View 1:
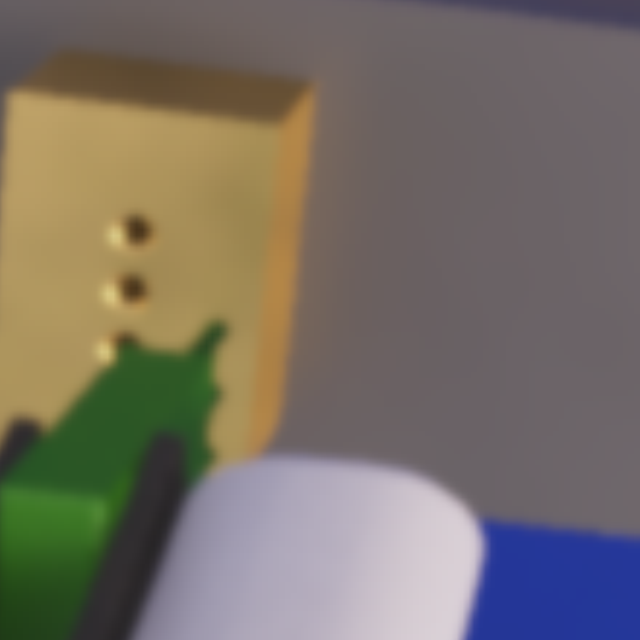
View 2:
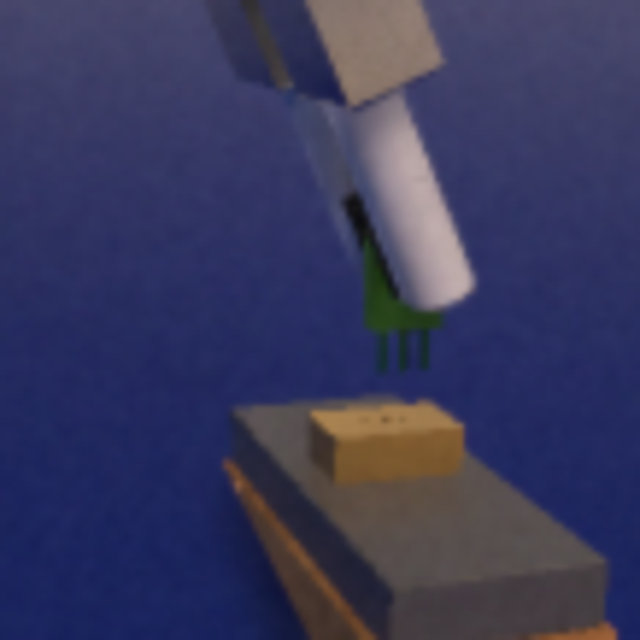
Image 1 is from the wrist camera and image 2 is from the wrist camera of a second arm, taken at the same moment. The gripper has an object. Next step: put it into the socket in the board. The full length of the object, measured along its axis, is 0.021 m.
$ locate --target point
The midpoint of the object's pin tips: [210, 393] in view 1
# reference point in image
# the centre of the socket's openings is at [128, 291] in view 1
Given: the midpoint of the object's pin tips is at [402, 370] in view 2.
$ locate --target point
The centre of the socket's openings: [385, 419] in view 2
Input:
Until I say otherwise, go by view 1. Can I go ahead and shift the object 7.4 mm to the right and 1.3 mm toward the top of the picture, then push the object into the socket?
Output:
Not yet. That move goes the wrong way. Swing the object's rear end 2° to the right, pivoting on its tip. Shift the object 7.4 mm to the left and 1.3 mm toward the top of the picture. Then slide it straight in.

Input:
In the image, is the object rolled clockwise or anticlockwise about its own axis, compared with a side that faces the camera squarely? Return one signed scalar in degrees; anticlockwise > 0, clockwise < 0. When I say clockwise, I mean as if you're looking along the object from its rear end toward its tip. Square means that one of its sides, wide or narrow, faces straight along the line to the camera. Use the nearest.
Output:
29
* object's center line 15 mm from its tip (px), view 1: [97, 543]
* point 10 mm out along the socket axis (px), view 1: [63, 372]
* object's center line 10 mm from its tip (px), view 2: [403, 308]
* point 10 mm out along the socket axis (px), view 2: [386, 360]
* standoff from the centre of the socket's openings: 10.2 mm
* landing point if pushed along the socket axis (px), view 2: [400, 433]
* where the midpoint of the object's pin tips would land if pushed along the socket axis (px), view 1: [264, 309]
